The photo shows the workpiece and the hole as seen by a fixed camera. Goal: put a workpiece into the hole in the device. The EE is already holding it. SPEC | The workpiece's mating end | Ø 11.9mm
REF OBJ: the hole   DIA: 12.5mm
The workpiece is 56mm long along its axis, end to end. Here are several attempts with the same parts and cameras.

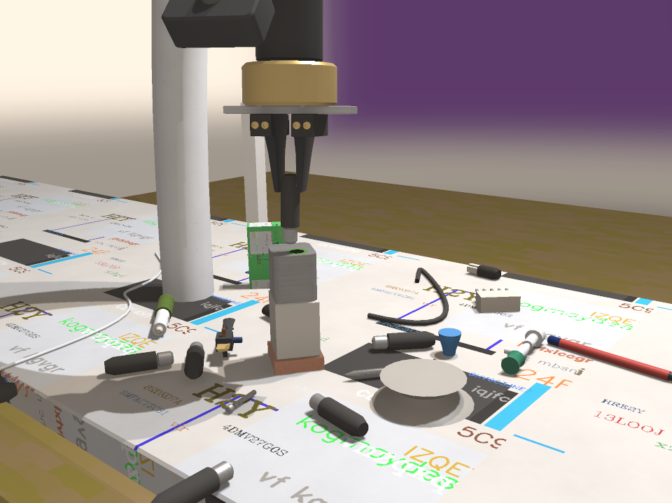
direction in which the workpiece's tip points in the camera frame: [-0.02, 0.97, 0.25]

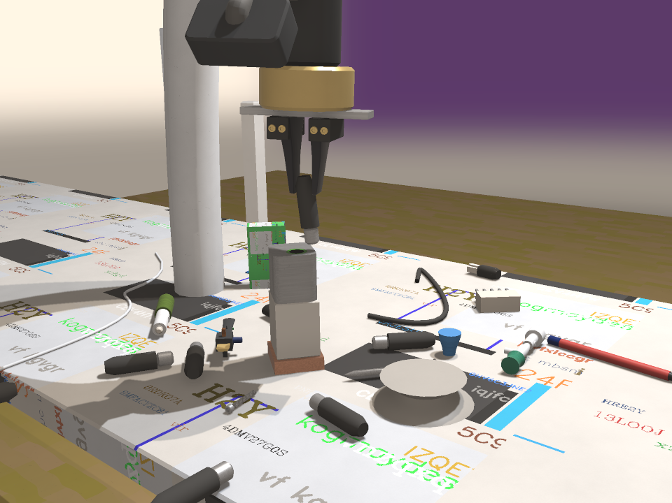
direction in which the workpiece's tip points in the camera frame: [0.12, 0.96, 0.24]

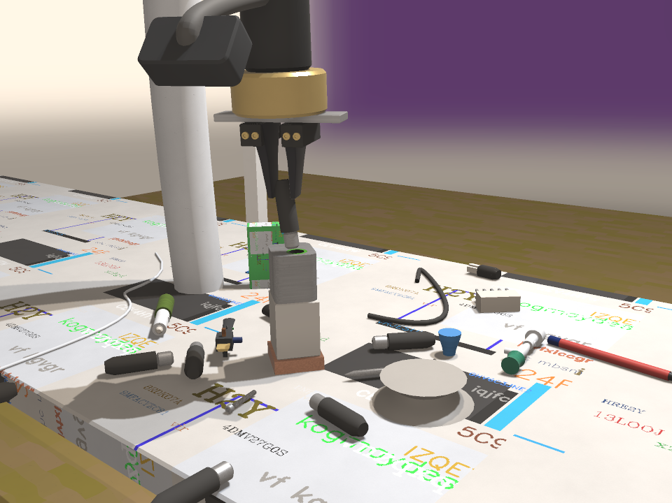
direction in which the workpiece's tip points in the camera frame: [0.14, 0.98, 0.17]

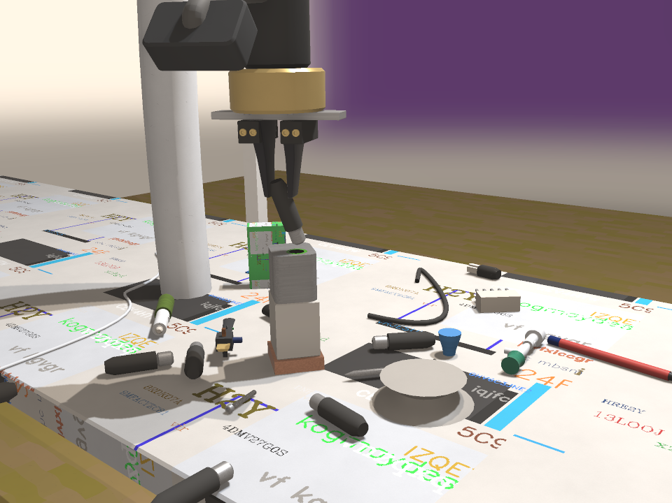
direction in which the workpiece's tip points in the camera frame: [0.32, 0.87, 0.39]

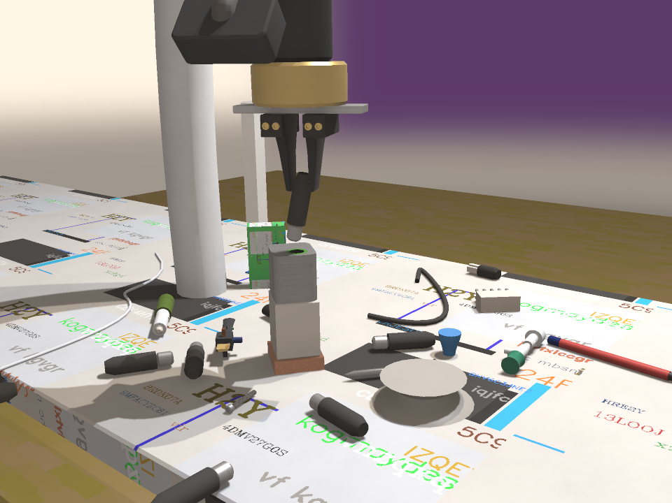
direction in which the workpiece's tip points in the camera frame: [-0.18, 0.94, 0.29]

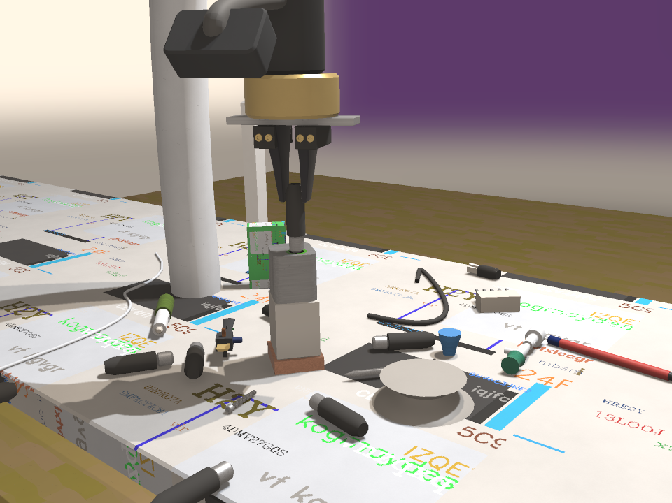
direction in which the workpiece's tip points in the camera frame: [0.01, 0.97, 0.26]

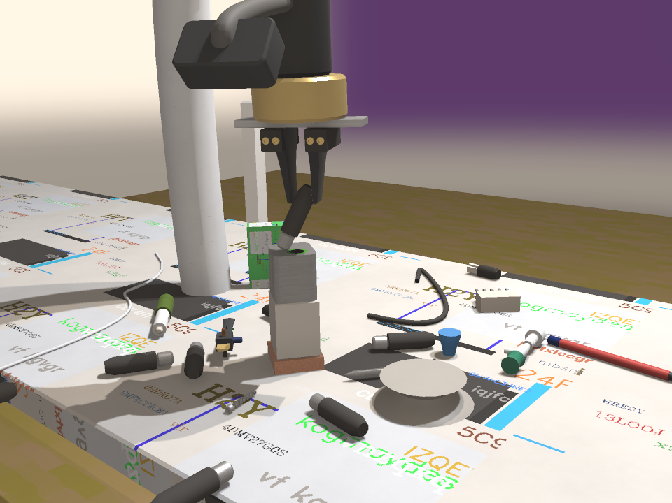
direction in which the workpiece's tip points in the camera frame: [-0.42, 0.88, 0.23]

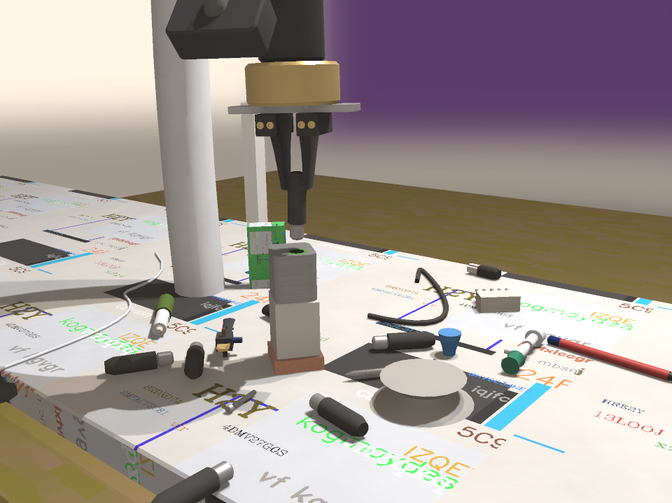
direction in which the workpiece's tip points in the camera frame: [-0.01, 0.95, 0.31]
